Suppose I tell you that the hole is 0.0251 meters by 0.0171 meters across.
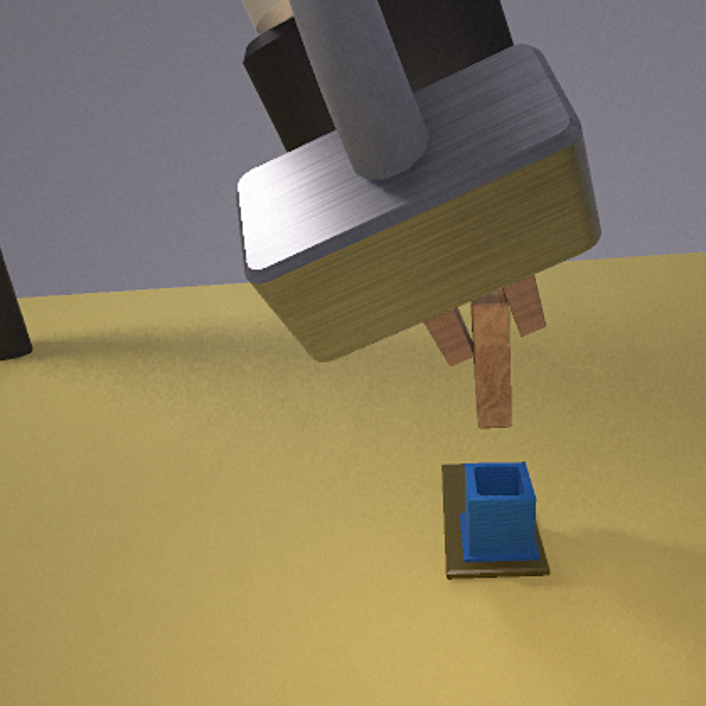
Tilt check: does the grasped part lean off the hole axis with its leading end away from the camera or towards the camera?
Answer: Away
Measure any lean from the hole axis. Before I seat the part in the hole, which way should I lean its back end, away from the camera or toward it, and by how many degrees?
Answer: Away from the camera, by 3.3 degrees.
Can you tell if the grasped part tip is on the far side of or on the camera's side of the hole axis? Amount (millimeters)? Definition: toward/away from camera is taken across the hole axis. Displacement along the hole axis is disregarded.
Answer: Far side, 20.7 mm
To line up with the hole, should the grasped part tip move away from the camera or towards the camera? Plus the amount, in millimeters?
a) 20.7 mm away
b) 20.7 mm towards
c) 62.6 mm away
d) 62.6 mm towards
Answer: b
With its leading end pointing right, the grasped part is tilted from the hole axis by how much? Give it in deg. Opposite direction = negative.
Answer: 2.7
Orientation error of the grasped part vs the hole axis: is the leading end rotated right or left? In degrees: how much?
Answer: Right, 2.7 degrees
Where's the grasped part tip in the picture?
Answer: (493, 418)
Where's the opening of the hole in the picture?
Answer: (498, 480)
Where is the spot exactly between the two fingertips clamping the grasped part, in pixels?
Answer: (495, 339)
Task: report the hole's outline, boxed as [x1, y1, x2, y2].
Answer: [473, 465, 525, 496]
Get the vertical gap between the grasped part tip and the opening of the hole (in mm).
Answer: 16.3 mm
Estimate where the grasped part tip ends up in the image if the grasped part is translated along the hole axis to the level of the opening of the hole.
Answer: (493, 457)
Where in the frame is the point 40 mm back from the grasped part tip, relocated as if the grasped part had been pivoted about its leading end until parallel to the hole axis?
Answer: (494, 309)
